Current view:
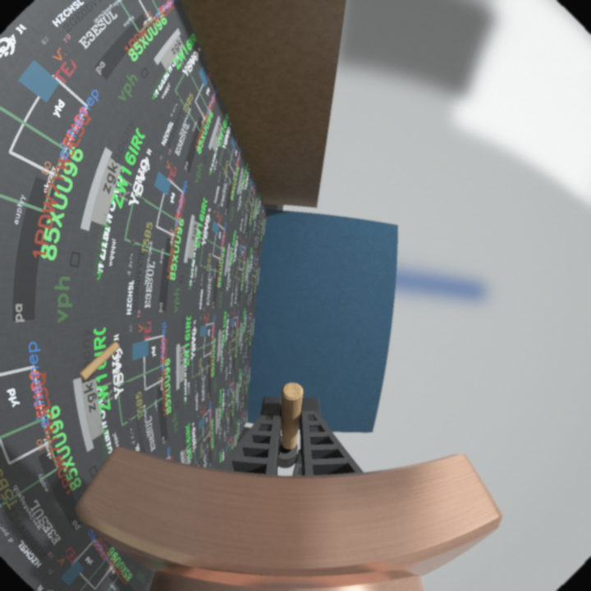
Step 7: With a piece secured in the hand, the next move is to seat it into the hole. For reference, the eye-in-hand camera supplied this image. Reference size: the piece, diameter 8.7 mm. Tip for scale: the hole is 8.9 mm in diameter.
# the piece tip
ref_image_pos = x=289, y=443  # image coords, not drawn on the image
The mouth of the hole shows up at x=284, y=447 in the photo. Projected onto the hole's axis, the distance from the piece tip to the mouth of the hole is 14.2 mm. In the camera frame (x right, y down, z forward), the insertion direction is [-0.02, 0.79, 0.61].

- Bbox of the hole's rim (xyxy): [277, 440, 291, 453]
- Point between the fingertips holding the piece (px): x=290, y=406
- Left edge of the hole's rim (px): x=277, y=447
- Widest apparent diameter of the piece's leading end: 12 px
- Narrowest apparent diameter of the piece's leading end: 10 px
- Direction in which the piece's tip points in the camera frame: [-0.04, 0.83, 0.56]
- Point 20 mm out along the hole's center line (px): x=283, y=437
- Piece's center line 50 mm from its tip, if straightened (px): x=289, y=407
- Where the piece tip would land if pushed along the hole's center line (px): x=289, y=449

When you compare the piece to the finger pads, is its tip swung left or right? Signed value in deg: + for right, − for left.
-1

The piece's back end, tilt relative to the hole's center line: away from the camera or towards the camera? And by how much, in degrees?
Away, 4 deg

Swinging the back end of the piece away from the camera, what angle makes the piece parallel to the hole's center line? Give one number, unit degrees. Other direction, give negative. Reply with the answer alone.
-4

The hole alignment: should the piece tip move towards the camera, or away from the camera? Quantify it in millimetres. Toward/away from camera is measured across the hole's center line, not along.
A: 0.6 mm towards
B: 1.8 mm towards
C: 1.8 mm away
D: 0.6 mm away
C

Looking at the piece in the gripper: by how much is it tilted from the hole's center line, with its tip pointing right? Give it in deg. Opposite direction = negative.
-1
